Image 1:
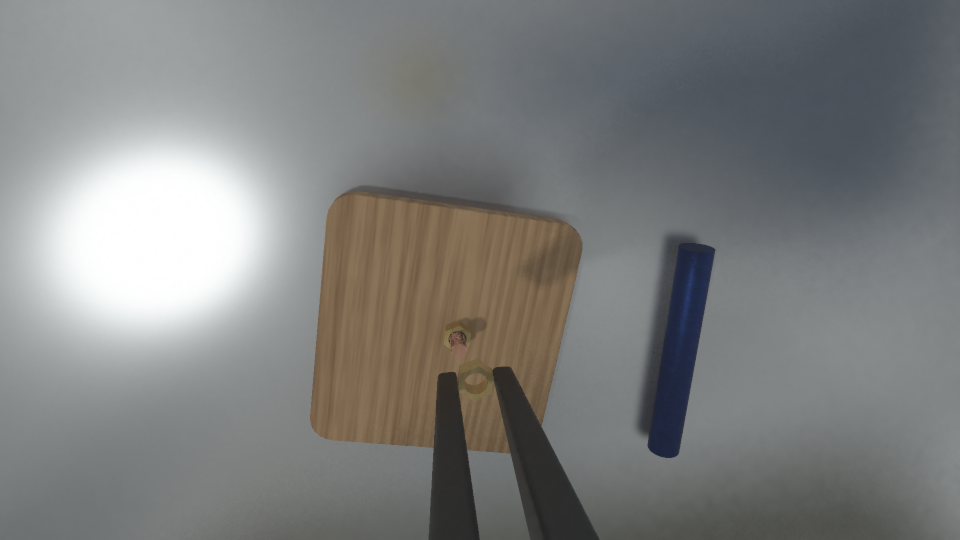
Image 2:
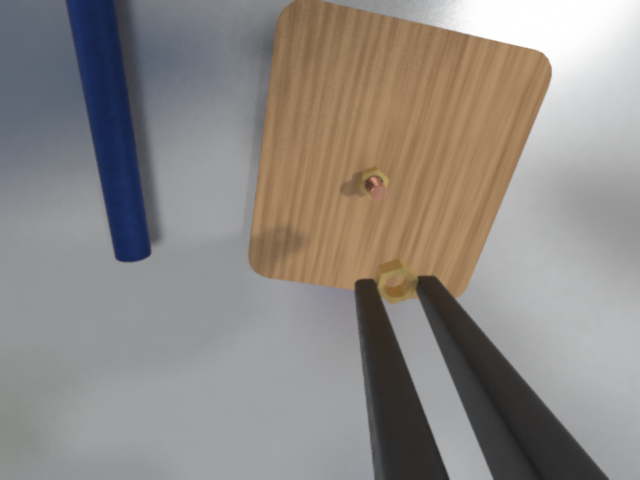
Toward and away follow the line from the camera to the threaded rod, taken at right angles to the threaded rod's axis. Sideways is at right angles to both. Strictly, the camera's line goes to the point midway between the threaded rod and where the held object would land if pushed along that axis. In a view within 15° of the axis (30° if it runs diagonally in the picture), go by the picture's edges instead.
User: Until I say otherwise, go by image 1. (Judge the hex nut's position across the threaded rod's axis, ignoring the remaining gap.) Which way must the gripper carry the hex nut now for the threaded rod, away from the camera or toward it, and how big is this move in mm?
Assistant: Away from the camera, 10 mm.
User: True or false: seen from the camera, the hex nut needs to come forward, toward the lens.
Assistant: False
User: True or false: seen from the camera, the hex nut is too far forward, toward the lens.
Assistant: True
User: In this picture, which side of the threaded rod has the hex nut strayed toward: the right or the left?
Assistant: It has strayed toward the right.
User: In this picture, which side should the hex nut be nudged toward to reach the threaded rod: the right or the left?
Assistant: It should be nudged toward the left.
